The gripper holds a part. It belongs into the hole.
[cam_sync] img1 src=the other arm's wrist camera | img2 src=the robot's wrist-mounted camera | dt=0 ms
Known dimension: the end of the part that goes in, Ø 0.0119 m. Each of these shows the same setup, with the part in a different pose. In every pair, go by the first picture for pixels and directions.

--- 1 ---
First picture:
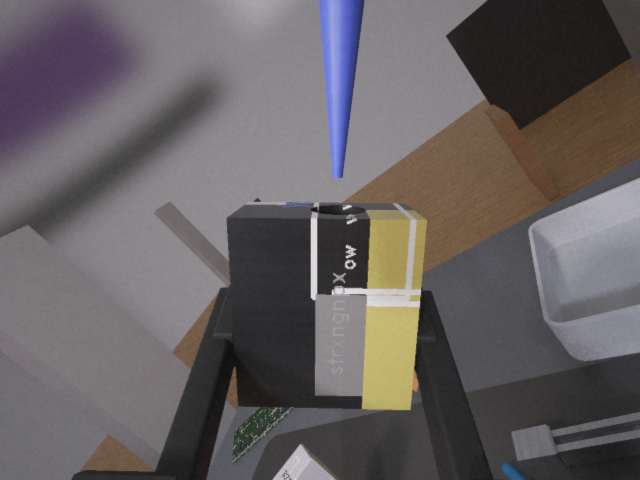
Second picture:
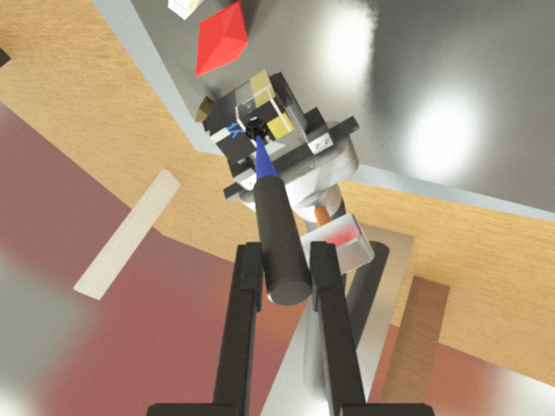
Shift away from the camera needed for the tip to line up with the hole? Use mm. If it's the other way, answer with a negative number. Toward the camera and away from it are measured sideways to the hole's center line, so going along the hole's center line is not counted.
0.7
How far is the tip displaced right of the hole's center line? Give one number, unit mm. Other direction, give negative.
-0.3
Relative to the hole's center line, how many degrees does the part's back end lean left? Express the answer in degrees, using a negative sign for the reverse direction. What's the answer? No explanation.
0
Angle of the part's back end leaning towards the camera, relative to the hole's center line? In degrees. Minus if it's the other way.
0
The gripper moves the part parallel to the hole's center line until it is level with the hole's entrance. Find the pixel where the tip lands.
[337, 210]
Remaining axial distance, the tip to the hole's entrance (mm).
8.0 mm

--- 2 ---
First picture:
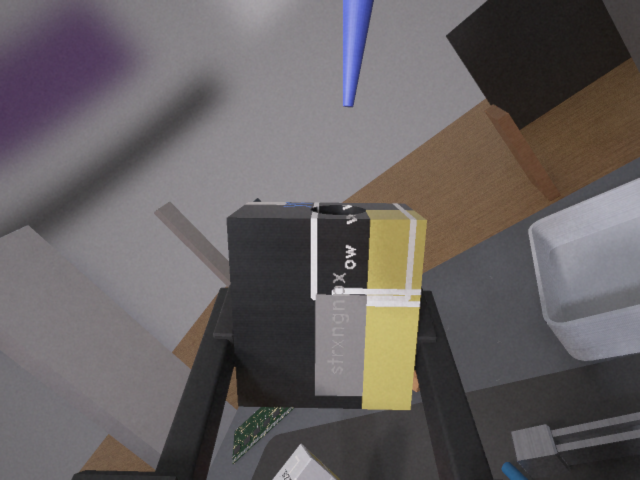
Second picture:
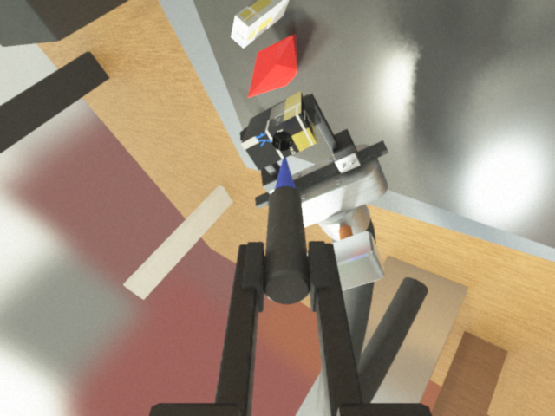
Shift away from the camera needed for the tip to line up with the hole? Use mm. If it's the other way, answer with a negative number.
1.9
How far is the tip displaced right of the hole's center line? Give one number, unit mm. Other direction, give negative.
1.8
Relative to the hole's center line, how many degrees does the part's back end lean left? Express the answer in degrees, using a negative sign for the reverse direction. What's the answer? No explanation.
-4
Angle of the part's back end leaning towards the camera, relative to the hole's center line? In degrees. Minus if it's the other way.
-3
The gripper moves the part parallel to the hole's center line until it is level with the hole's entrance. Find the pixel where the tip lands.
[345, 211]
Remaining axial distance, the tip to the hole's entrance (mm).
24.3 mm
